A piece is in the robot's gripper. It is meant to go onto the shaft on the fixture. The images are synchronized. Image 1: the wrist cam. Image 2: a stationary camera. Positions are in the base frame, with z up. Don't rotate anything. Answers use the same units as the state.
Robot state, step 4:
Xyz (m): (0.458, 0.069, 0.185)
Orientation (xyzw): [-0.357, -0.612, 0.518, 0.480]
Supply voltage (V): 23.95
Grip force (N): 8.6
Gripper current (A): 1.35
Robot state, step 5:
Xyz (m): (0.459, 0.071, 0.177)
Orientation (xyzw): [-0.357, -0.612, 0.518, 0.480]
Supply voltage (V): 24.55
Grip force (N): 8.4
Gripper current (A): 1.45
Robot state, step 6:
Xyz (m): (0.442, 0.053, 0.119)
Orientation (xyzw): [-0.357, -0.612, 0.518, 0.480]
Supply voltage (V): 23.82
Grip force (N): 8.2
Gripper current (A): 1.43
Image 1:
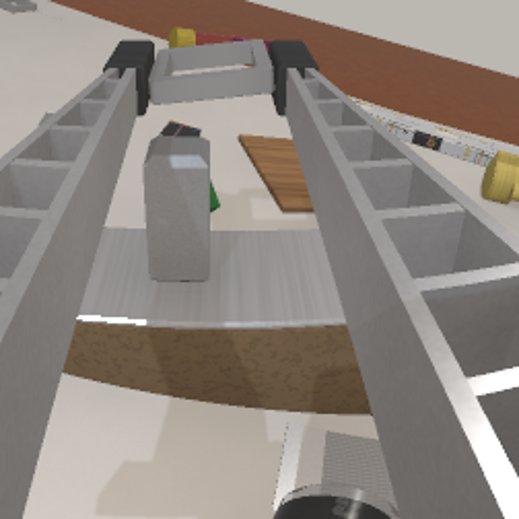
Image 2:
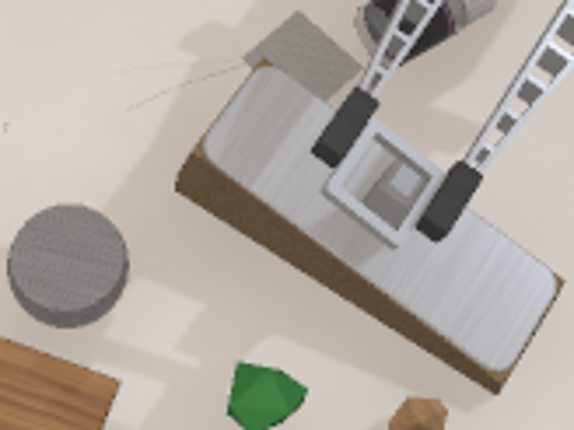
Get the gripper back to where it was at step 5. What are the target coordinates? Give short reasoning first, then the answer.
Now at (0.442, 0.053, 0.119)
Move by (0.017, 0.018, 0.058)
x: 0.442 + 0.017 = 0.459
y: 0.053 + 0.018 = 0.071
z: 0.119 + 0.058 = 0.177
So: (0.459, 0.071, 0.177)
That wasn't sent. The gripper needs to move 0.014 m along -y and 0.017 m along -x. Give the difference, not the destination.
(-0.017, -0.014, 0.000)
